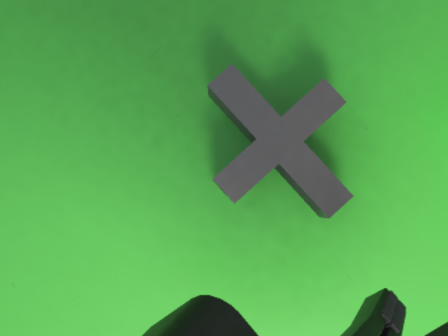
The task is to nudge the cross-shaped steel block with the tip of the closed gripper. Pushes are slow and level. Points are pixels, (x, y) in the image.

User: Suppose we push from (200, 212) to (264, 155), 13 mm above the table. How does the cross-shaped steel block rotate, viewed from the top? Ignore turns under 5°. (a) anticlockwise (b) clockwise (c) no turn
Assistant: c
